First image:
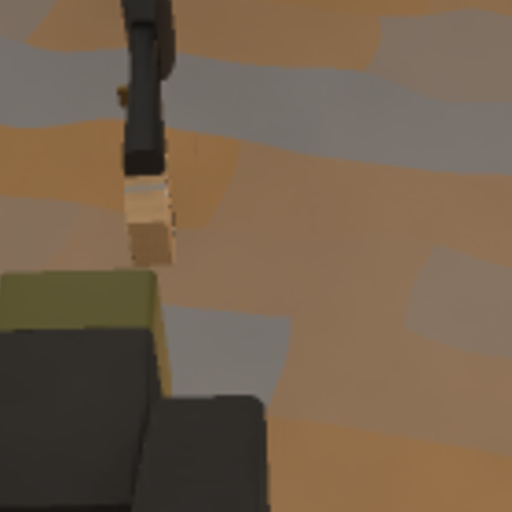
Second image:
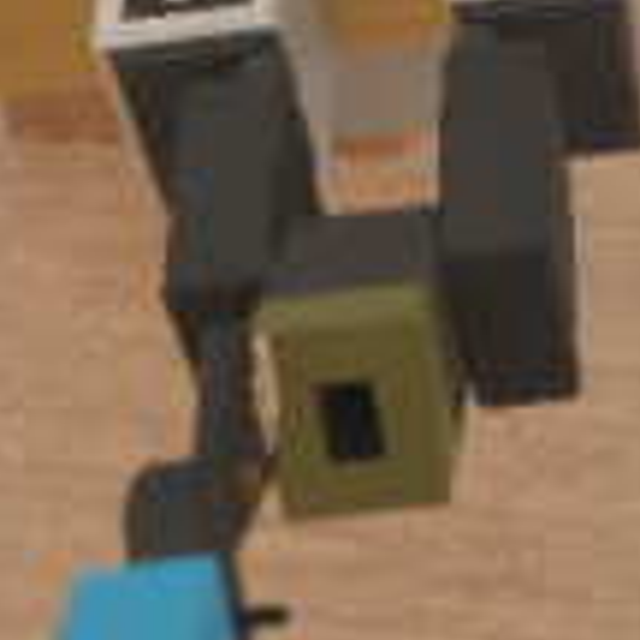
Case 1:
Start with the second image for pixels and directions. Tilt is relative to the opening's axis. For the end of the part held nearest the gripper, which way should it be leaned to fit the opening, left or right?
left

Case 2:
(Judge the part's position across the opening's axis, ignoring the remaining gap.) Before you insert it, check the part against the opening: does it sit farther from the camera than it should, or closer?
Closer

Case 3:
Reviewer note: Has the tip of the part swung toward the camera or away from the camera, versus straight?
The tip has swung 4° away from the camera.

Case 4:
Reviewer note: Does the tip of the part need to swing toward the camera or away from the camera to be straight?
The tip needs to swing 4° toward the camera.

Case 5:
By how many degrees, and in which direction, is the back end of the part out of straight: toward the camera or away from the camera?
4°, toward the camera

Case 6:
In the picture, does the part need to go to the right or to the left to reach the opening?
It needs to go to the right.

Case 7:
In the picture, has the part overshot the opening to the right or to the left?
It has overshot to the left.

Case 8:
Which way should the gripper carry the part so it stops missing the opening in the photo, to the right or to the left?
It should carry it to the right.
